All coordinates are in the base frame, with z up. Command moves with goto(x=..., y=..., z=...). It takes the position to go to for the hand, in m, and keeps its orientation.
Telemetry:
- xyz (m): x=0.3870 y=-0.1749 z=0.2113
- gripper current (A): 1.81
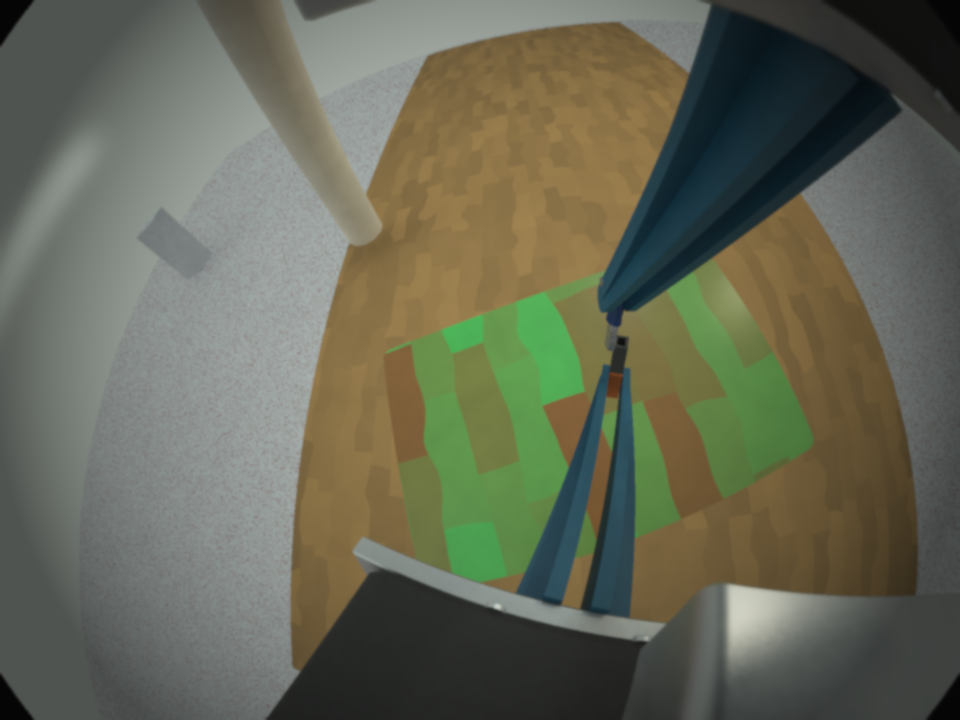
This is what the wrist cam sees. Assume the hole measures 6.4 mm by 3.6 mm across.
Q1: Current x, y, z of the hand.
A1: x=0.3870 y=-0.1749 z=0.2113
